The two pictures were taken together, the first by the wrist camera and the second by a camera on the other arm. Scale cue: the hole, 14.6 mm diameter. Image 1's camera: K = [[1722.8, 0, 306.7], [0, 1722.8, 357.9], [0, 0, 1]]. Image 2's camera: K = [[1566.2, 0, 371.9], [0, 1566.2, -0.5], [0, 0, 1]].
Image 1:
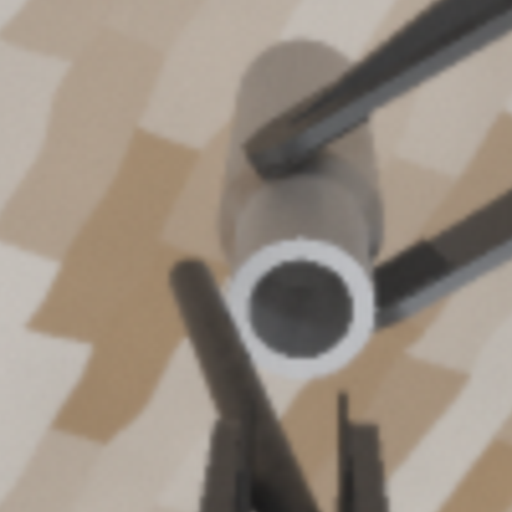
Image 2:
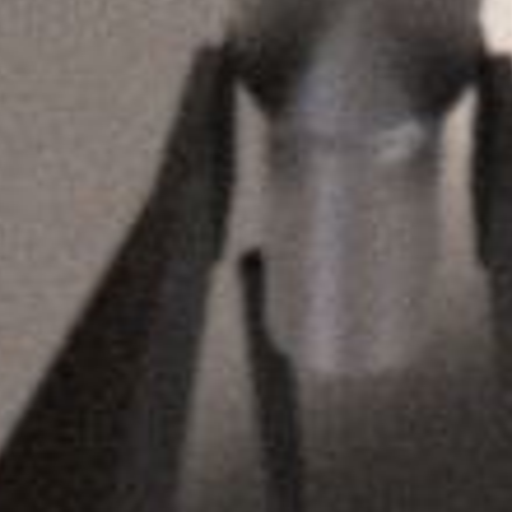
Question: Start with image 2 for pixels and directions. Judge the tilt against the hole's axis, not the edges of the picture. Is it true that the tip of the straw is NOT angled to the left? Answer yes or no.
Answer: no
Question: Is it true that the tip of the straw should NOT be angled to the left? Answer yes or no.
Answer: yes
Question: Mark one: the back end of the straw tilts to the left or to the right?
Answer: right
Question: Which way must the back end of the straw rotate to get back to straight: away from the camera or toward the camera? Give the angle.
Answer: Away from the camera, 10°
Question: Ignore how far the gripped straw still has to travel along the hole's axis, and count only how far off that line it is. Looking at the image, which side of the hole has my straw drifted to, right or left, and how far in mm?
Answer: Left, 11.1 mm
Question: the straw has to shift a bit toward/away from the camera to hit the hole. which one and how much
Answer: toward, 11.1 mm
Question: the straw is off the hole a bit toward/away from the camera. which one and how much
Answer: away, 11.1 mm
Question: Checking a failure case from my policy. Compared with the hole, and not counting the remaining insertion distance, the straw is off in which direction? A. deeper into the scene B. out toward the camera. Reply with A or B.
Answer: A
